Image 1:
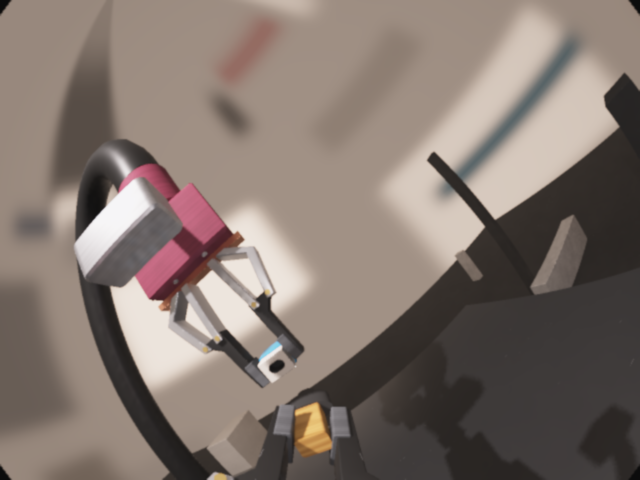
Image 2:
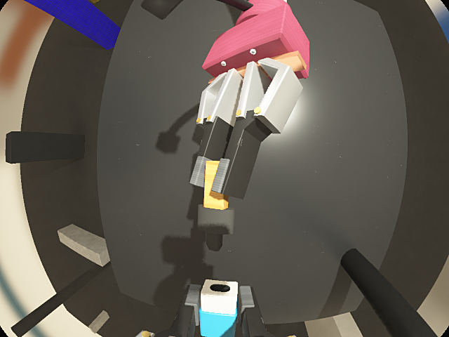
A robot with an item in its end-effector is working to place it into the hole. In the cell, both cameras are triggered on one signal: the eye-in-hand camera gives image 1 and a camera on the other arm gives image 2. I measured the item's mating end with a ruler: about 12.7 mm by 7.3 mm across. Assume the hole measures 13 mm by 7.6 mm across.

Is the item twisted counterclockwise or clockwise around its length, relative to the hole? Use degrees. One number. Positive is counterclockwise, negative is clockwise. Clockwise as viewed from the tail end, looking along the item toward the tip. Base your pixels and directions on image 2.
-15
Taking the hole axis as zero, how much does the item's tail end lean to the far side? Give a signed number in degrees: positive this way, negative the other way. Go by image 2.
1
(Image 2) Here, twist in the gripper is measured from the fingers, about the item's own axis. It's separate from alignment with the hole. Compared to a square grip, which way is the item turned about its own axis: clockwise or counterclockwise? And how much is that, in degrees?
25° counterclockwise
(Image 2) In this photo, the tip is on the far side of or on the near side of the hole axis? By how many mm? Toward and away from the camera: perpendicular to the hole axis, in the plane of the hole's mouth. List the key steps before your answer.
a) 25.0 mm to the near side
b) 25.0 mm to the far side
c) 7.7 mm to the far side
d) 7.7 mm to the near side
Image 2: tip at [214, 249], hole at [220, 287]
Image 1: tip at [306, 391], hole at [276, 366]
Let g be the gap along the axis, d the offset away from image 2's camera, and s the offset to the right in image 2
s ≈ -5.2 mm
In image 2 it looks 30.2 mm out along the axis: 0.78 g + 0.63 d + 0.02 s = 30.2
In image 1 it looks 24.2 mm across the axis (right is positive): 0.86 d - 0.52 s = 24.2
Solving: g = 18.7 mm, d = 25.0 mm
So: b
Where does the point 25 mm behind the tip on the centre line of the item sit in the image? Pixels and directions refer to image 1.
[308, 407]
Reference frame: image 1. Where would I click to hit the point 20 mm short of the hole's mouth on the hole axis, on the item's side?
[274, 374]
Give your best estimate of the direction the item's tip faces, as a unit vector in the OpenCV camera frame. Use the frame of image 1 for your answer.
[-0.11, 0.21, 0.97]
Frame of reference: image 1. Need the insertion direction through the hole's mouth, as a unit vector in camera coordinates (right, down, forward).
[-0.11, 0.23, 0.97]
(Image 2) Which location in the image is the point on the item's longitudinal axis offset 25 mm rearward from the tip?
[215, 219]
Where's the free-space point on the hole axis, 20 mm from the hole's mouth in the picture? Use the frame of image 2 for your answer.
[221, 264]
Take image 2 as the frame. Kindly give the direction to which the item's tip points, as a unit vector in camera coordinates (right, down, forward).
[-0.05, 1.00, -0.03]
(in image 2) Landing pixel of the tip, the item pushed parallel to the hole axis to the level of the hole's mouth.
[213, 269]
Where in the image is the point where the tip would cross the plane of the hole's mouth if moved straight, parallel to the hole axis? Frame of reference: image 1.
[304, 383]
